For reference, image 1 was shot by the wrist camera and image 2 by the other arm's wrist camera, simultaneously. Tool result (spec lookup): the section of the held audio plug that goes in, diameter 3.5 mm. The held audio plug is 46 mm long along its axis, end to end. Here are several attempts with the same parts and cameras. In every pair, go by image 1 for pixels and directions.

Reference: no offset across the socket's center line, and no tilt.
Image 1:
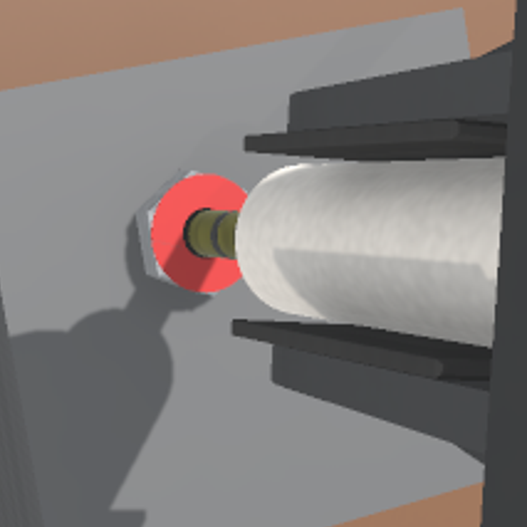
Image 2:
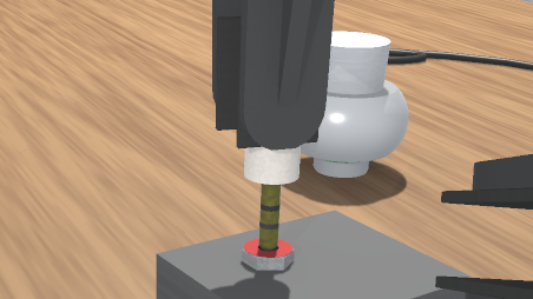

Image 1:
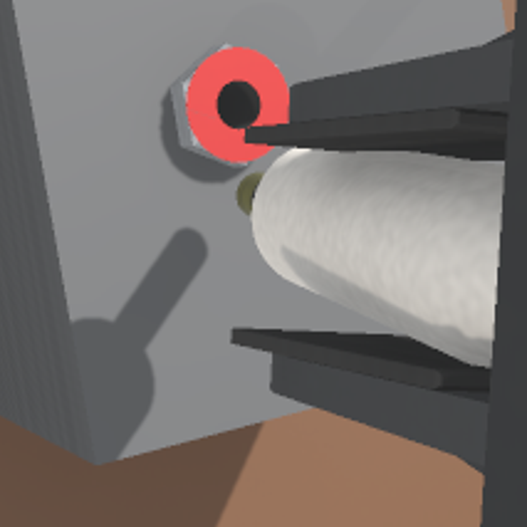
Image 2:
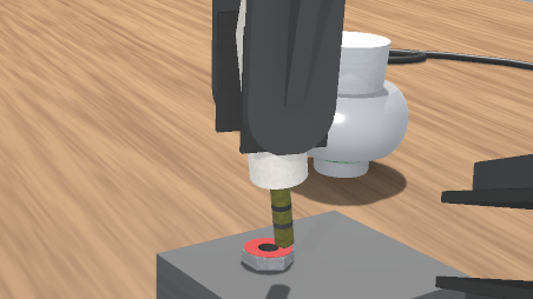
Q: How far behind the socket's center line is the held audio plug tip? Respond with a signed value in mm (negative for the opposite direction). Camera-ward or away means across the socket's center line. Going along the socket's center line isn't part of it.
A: -1
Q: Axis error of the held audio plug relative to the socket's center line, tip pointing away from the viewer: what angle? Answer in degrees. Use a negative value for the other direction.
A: 10
